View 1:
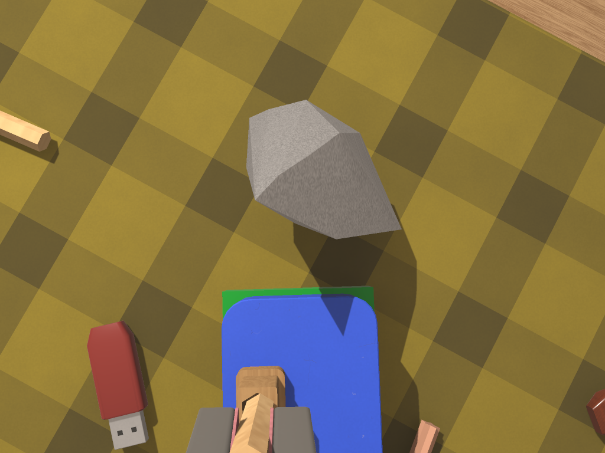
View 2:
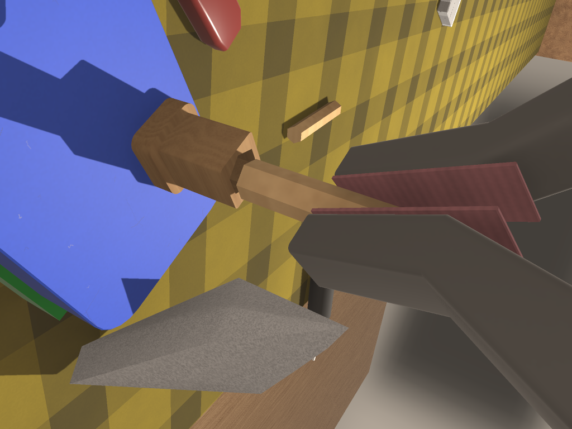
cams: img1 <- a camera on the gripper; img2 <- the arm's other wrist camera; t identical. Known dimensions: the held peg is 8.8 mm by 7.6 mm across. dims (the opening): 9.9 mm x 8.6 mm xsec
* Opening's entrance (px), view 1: [257, 410]
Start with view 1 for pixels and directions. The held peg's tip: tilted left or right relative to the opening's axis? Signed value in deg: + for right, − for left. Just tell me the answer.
0.0
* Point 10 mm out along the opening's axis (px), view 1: [255, 420]
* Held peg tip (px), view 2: [248, 178]
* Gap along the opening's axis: 1.6 mm
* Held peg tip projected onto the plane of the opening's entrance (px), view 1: [260, 407]
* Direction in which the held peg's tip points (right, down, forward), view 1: [-0.02, 0.08, 1.00]
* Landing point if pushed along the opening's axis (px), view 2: [242, 176]
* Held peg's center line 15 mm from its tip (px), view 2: [312, 201]
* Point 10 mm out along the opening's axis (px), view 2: [284, 185]
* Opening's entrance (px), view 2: [243, 171]
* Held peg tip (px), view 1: [260, 409]
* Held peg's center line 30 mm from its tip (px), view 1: [252, 444]
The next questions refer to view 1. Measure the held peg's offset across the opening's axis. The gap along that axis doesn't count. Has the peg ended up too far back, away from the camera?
No
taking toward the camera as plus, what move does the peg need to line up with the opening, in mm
-0.9 mm
